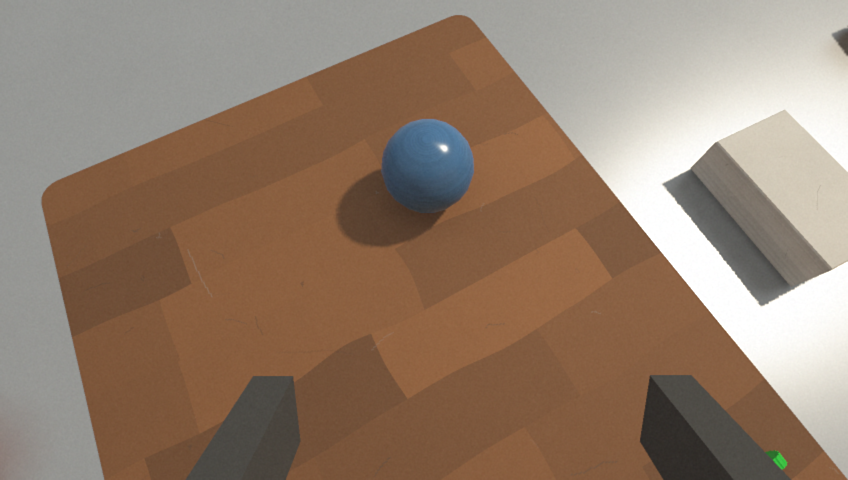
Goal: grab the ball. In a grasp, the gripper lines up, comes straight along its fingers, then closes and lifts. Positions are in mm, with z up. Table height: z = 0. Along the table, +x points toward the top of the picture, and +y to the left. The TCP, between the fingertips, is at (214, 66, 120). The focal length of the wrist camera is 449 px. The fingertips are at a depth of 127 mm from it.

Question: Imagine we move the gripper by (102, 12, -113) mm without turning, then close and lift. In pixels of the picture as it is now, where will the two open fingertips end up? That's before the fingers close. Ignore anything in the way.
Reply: (349, 236) and (510, 234)

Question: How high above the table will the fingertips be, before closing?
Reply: 8 mm

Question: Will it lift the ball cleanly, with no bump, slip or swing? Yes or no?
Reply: No

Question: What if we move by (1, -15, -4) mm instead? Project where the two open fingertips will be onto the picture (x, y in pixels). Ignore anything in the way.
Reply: (353, 403) and (687, 402)

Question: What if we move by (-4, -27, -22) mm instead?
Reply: (398, 422) and (700, 421)
